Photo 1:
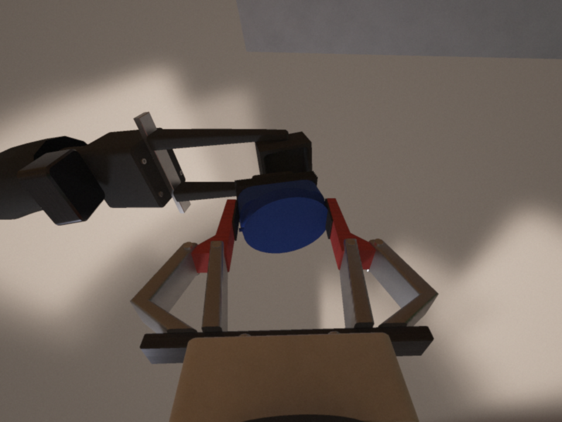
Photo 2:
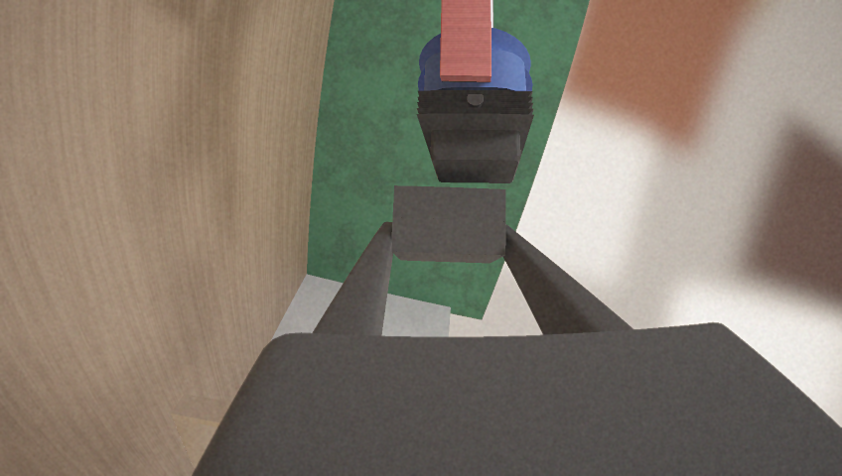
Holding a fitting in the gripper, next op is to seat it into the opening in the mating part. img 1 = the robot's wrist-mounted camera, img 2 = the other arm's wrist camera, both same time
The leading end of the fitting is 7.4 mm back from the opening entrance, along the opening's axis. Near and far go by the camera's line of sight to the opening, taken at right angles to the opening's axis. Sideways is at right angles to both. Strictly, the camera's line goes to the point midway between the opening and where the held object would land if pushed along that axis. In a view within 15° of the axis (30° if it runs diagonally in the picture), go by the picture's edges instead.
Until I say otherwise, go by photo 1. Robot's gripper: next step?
Twist the fitting 6 degrees counterclockwise, as seen from its back end. Shift the fitting 17.6 mm right and 4.7 mm towards the camera. Then guide it straight in.
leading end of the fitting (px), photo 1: [272, 189]
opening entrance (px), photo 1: [288, 170]
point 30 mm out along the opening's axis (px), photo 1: [299, 190]
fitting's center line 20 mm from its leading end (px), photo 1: [278, 204]
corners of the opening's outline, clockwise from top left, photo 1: [264, 155], [307, 147], [308, 184], [269, 193]
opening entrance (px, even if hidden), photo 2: [448, 199]
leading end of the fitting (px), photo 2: [475, 172]
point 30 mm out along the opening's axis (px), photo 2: [450, 132]
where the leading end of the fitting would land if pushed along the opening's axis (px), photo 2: [475, 191]
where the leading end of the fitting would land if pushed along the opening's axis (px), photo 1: [270, 185]
